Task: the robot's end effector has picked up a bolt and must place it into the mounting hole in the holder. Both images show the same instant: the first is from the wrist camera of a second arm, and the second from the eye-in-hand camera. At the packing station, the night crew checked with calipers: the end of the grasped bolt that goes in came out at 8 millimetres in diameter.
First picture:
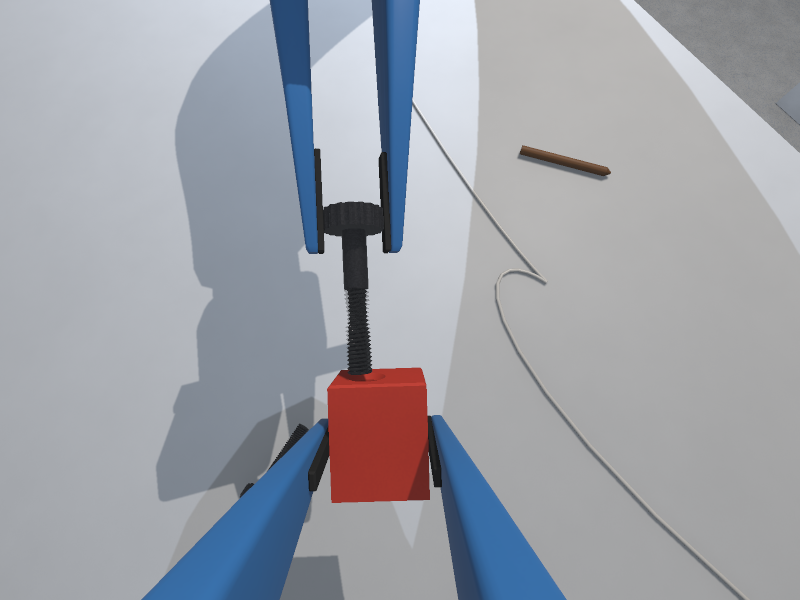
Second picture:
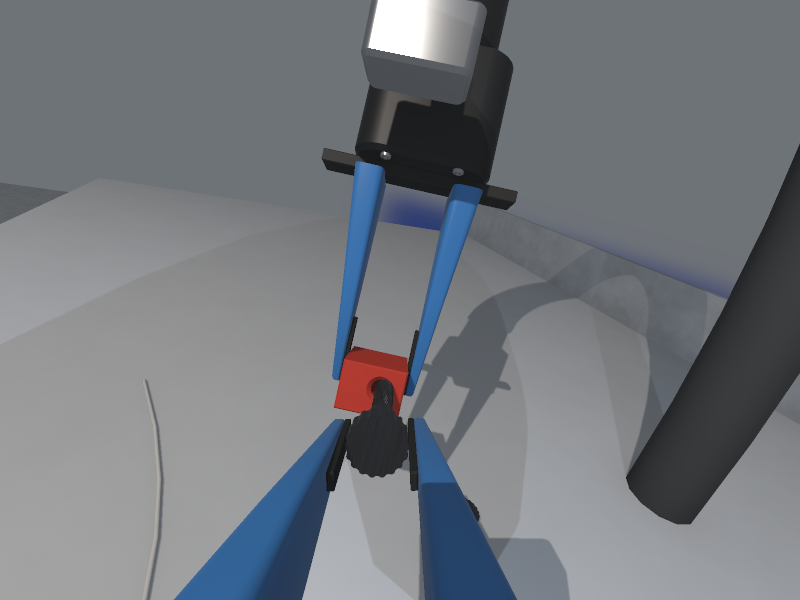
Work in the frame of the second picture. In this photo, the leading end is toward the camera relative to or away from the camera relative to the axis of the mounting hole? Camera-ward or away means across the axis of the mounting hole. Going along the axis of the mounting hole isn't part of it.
Toward
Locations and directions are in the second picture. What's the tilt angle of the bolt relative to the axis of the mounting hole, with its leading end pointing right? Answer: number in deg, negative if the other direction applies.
-0.8
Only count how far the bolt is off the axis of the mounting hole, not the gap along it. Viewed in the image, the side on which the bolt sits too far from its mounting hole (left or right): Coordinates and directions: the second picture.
Right
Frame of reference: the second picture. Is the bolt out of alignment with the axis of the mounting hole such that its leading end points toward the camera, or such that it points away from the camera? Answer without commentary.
Toward
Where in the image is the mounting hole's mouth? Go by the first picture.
(366, 376)
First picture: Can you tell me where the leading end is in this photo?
(360, 372)
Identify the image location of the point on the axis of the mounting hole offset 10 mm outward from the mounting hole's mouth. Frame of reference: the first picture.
(365, 345)
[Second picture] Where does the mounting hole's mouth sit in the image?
(379, 390)
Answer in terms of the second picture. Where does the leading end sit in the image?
(384, 388)
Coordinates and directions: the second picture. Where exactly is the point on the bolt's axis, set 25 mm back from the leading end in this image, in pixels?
(381, 411)
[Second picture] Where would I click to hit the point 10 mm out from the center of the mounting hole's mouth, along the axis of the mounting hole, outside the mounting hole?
(378, 397)
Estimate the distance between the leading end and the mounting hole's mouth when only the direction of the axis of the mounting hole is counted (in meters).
0.0018
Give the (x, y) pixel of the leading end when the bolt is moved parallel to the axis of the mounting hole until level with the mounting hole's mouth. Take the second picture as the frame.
(384, 387)
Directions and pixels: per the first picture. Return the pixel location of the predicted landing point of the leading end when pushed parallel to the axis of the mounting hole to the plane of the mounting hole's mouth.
(360, 378)
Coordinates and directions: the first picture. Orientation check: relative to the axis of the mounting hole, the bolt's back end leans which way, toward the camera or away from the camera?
Away
